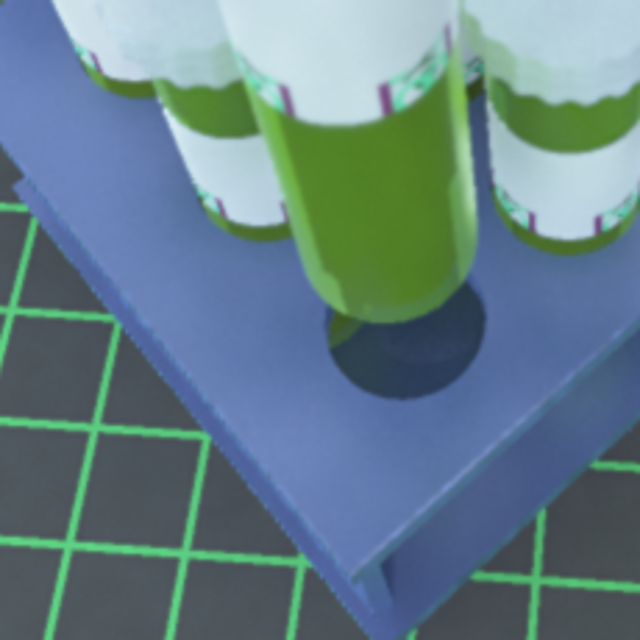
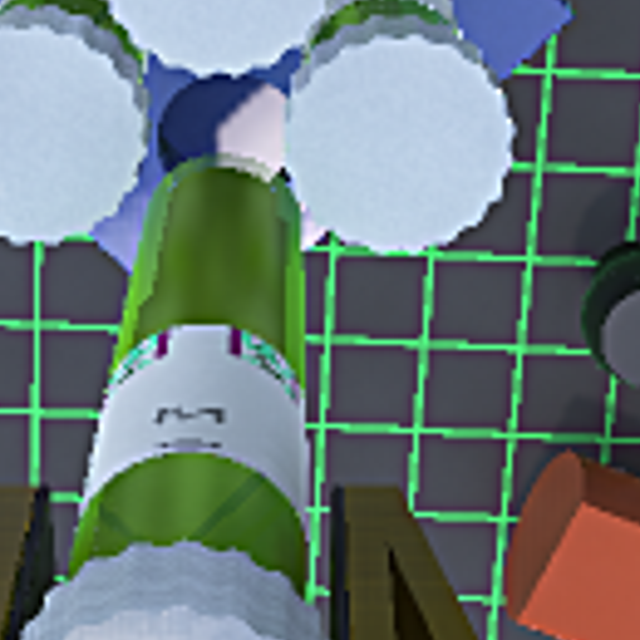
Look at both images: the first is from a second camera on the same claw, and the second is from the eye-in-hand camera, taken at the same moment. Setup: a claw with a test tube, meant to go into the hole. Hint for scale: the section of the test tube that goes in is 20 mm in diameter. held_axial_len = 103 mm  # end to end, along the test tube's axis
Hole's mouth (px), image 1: (405, 319)
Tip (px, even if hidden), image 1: (389, 240)
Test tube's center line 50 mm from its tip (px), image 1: (346, 26)
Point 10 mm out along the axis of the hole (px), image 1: (399, 291)
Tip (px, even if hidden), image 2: (224, 225)
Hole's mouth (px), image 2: (229, 142)
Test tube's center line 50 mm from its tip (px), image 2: (205, 412)
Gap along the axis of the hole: 28.9 mm
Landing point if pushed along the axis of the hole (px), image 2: (231, 149)
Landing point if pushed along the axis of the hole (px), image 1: (407, 327)
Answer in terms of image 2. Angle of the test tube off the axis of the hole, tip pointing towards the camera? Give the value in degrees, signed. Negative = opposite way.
0
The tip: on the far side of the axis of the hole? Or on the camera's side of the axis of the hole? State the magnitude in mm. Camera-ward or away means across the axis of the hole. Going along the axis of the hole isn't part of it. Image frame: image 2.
Far side, 1.0 mm
